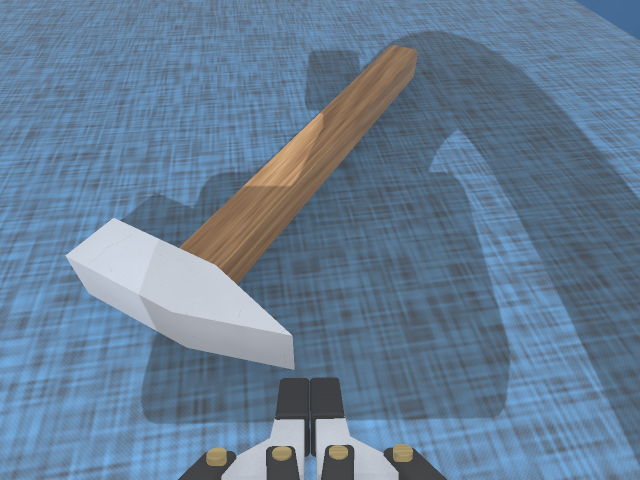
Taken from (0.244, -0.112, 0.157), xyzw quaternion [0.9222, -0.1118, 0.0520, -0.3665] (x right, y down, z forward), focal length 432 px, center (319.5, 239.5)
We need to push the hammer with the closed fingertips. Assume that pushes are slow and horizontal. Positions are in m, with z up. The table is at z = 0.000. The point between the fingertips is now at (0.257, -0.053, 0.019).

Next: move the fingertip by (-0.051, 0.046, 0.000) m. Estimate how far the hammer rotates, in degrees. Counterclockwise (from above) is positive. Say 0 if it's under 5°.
0
